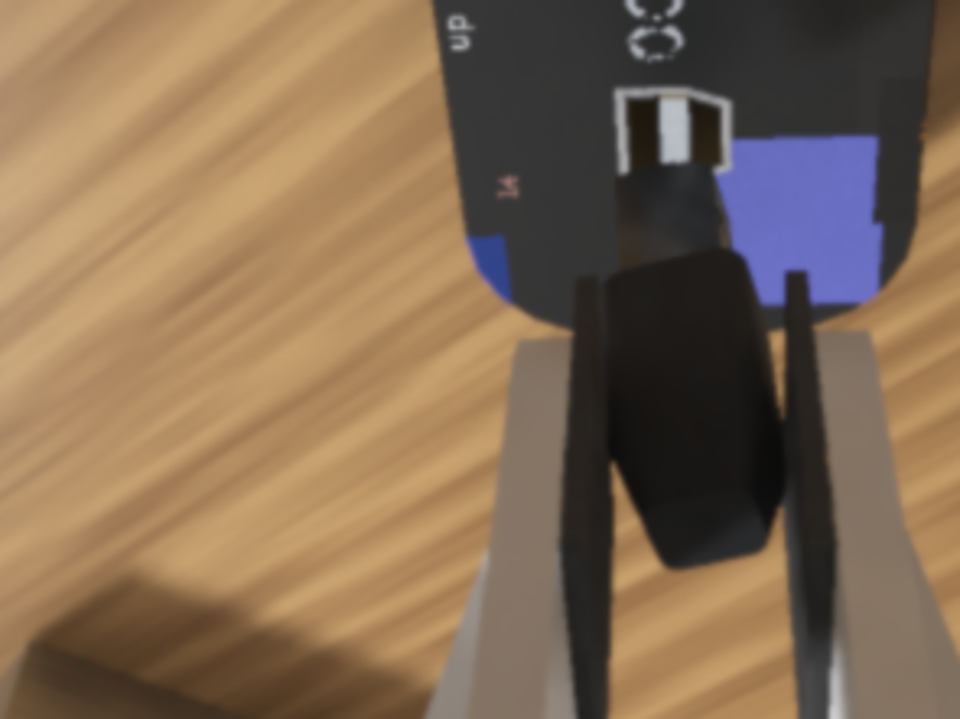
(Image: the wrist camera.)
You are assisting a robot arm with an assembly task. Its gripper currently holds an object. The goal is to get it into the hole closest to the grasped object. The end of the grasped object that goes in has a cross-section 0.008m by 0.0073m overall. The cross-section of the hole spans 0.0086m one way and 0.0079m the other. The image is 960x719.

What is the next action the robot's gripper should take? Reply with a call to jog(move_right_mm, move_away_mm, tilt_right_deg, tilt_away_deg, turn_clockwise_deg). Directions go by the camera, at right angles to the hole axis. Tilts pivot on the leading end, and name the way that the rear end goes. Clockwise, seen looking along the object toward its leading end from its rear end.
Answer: jog(0.1, 1.5, -3, 0, 14)
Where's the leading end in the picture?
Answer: [674, 200]
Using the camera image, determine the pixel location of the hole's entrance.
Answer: [674, 137]
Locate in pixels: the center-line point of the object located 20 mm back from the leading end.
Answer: [691, 384]
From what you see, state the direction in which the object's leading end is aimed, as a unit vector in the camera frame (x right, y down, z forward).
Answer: [-0.05, -0.67, 0.74]
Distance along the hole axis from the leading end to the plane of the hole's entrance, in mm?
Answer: 10.0 mm
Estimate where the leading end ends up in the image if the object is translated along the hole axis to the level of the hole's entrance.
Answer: [673, 122]
